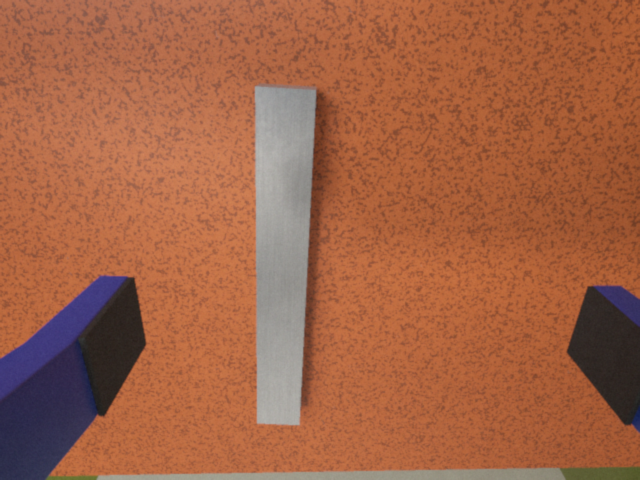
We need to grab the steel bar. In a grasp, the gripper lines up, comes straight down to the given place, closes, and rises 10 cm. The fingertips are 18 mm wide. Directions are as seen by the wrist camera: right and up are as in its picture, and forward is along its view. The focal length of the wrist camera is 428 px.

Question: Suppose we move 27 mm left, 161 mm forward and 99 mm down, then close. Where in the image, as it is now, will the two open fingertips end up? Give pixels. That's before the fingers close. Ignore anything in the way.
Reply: (207, 431) and (372, 434)

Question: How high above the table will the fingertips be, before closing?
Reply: 6 mm

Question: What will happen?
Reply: The fingers miss it, and close on air.
